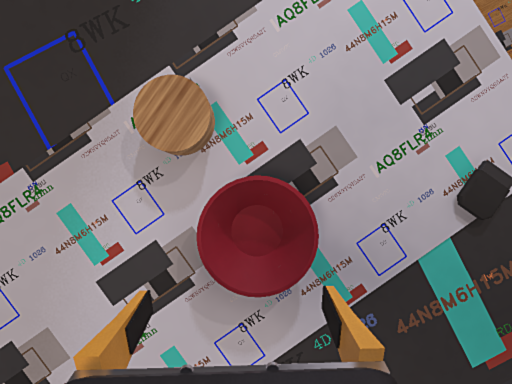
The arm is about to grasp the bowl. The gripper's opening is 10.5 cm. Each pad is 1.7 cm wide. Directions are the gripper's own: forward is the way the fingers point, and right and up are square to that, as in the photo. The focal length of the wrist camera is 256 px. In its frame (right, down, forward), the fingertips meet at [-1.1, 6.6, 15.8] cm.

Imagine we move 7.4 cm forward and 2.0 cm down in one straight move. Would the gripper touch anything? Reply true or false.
true

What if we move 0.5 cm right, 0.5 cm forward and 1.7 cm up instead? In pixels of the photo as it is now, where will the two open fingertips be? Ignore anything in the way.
[159, 271] and [328, 267]

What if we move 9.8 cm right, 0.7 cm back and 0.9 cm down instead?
[312, 317] and [483, 313]

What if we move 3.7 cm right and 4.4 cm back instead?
[199, 366] and [428, 359]

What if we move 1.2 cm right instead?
[172, 300] and [341, 296]

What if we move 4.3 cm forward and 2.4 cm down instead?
[175, 289] and [305, 286]

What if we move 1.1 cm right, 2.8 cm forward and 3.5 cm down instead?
[186, 314] and [323, 310]

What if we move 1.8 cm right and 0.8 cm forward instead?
[185, 291] and [346, 287]
